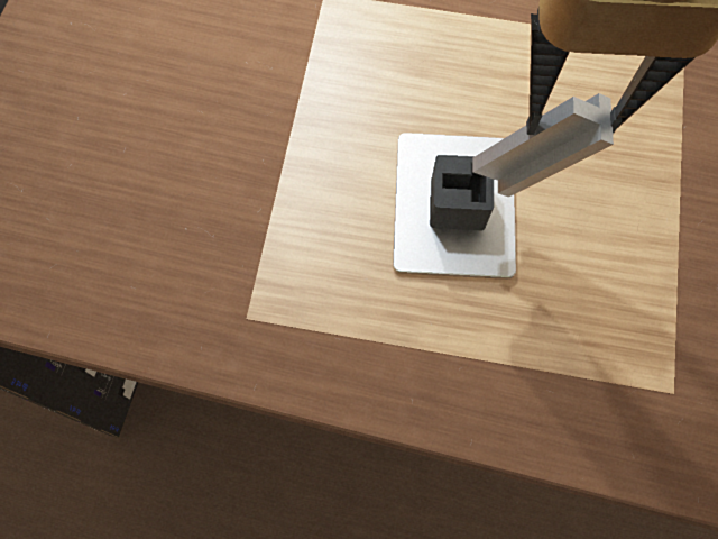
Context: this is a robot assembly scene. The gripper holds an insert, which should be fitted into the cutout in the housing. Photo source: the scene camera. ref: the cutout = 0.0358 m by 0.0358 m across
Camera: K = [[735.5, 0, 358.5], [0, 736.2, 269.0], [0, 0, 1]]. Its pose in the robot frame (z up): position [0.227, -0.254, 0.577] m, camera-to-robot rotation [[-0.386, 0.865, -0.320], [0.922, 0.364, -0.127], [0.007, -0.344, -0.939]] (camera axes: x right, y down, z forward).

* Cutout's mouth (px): (464, 181)
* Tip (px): (491, 170)
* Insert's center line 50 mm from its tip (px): (535, 145)
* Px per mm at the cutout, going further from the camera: 1.1
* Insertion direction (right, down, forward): [-0.01, 0.34, 0.94]
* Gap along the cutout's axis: 4.16 cm
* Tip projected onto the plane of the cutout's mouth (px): (482, 194)
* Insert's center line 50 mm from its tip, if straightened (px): (503, 137)
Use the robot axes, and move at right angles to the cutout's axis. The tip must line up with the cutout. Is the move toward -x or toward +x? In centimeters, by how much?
-x, 0.52 cm
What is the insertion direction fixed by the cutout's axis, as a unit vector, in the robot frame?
[0.00, 0.00, -1.00]
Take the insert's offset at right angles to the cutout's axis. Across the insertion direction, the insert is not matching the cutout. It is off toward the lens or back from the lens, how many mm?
Toward the lens, 6.1 mm.
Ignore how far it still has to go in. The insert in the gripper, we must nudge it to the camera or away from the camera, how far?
Away from the camera, 6.1 mm.
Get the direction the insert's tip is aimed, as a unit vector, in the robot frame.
[0.15, -0.47, -0.87]
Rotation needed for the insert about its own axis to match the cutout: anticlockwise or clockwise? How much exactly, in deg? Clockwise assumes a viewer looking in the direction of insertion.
0 degrees
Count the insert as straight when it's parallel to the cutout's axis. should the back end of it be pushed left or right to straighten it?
left
